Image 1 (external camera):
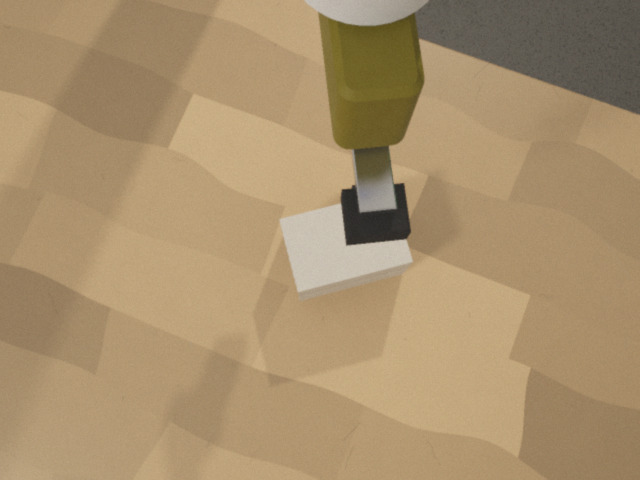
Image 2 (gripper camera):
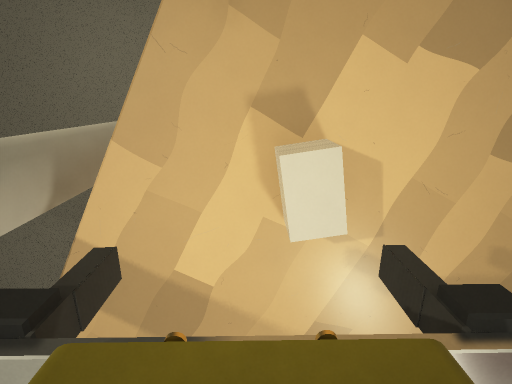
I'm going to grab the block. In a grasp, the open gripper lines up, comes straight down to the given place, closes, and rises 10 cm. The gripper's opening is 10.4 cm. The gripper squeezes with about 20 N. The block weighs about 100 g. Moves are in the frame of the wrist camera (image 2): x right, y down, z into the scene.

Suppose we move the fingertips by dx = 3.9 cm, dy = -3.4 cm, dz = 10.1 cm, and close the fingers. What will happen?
It's held firmly, and lifts cleanly.

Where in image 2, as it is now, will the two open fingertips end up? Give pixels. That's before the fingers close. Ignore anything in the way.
(235, 183) and (374, 183)

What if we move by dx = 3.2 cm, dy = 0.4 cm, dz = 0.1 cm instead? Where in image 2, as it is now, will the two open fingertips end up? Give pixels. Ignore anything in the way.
(200, 272) and (456, 269)

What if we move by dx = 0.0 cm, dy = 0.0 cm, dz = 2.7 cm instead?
(145, 249) and (357, 247)

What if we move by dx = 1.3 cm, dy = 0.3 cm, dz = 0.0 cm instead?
(152, 269) and (412, 267)

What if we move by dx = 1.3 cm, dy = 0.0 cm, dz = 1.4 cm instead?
(164, 254) and (396, 252)
